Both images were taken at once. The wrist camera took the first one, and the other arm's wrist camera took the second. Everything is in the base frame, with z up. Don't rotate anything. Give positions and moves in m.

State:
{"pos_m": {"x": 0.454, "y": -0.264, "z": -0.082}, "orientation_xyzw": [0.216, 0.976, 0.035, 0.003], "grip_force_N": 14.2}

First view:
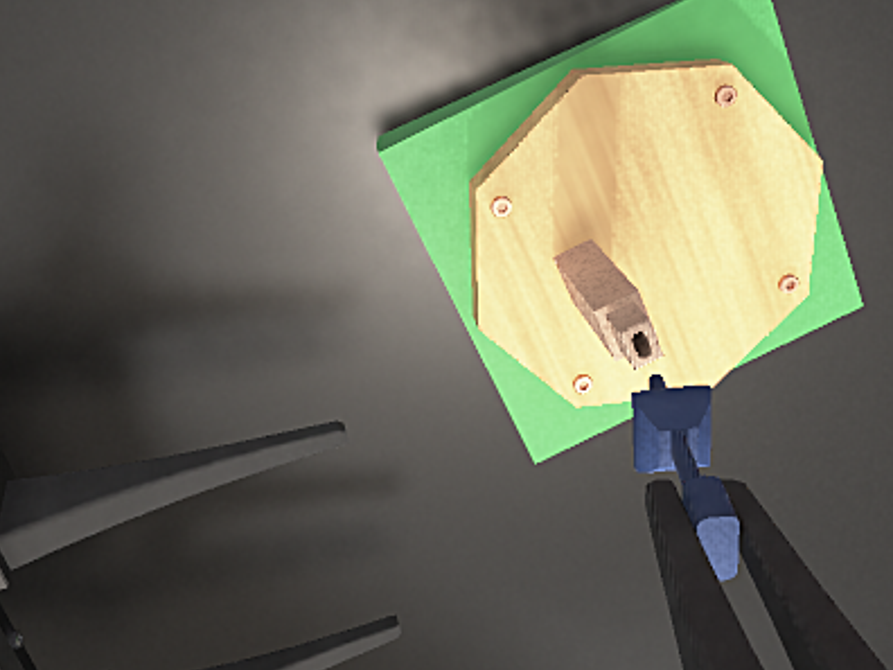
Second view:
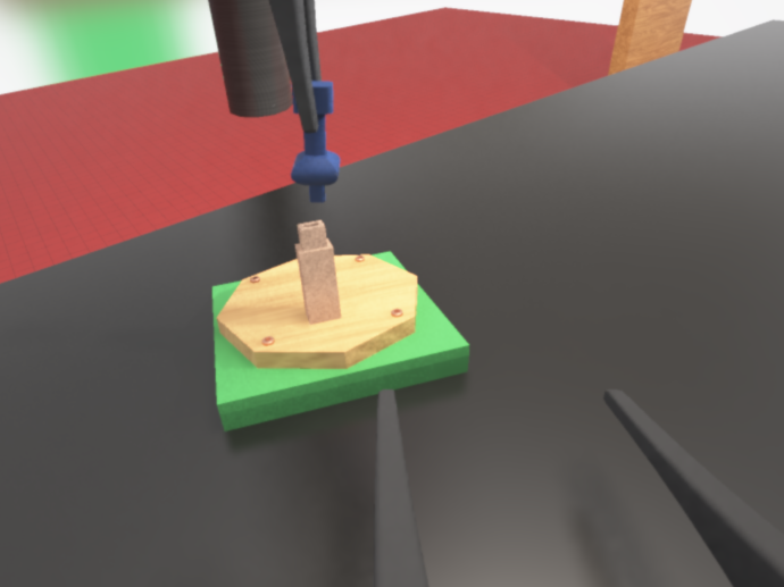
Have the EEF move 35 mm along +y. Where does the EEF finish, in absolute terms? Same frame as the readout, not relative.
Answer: {"x": 0.454, "y": -0.229, "z": -0.082}
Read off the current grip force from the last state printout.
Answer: 14.2 N
